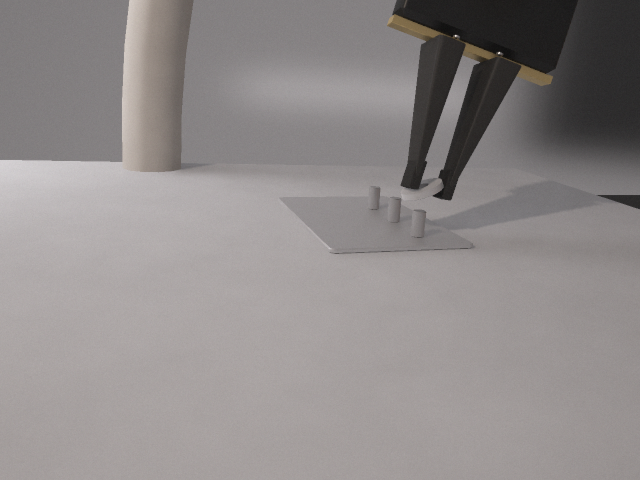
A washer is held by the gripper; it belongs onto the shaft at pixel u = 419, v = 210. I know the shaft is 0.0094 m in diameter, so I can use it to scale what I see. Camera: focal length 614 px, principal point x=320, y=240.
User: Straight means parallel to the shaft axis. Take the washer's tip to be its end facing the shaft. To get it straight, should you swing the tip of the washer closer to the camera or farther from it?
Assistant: closer
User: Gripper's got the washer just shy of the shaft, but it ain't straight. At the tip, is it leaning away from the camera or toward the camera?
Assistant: Away
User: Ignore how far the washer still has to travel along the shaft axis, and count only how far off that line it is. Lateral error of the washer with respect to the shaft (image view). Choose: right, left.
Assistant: Right
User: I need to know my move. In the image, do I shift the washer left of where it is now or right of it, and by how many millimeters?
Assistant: Left of it, 1.3 mm
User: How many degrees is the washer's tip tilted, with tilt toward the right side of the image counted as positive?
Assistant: 21°
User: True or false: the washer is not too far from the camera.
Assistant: False
